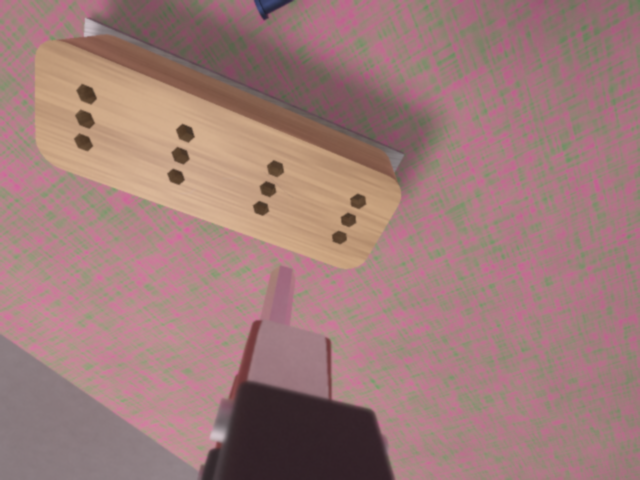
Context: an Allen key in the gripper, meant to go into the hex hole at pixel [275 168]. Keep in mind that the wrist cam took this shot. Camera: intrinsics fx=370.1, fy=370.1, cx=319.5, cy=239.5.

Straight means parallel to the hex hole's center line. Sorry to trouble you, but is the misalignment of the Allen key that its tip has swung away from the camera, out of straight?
Yes

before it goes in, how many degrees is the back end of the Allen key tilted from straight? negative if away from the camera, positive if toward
+2.8°

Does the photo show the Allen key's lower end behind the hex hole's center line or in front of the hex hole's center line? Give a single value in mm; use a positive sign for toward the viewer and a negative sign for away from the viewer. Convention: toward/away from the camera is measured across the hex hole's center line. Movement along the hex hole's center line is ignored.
-6.9

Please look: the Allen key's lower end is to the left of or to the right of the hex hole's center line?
right

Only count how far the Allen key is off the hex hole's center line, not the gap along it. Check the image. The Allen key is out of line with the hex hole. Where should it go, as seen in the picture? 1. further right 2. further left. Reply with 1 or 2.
2

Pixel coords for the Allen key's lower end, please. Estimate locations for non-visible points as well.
[283, 274]

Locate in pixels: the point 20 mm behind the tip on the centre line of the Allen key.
[275, 319]

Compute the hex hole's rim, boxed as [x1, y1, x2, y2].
[266, 160, 284, 177]

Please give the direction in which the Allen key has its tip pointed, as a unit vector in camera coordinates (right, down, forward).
[0.02, -0.49, 0.87]

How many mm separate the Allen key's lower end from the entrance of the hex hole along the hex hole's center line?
61.5 mm

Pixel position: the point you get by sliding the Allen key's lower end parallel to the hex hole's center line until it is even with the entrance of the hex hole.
[299, 190]

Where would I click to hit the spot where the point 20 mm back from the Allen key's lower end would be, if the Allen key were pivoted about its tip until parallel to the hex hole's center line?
[274, 321]
